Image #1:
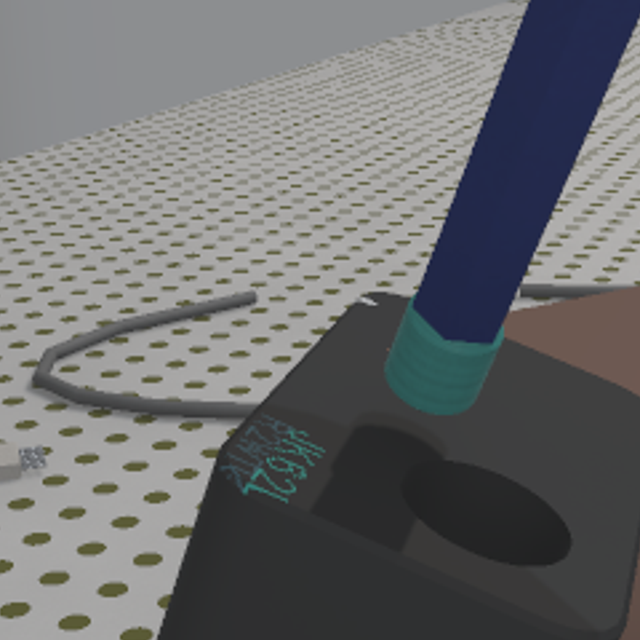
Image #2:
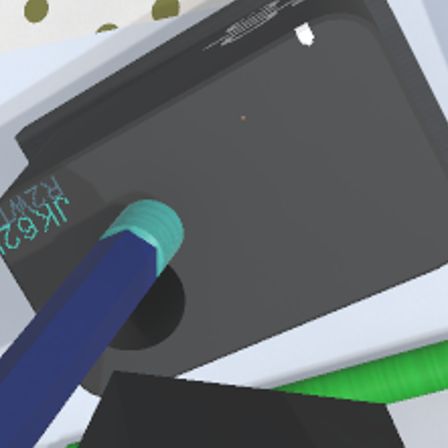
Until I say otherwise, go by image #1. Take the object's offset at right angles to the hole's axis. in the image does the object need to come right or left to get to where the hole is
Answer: right
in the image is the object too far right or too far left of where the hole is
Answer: too far left
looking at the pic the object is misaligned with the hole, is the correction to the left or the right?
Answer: to the right
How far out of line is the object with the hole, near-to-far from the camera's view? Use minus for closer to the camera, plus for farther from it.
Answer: +10 mm
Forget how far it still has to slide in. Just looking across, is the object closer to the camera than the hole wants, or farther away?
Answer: farther away
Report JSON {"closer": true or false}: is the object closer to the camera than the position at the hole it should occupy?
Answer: {"closer": false}
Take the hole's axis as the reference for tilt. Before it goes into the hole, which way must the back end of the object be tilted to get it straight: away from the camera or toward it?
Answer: The back end must be tilted 17° away from the camera.
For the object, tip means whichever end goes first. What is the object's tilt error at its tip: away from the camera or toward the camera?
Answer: The tip is off by 17° away from the camera.
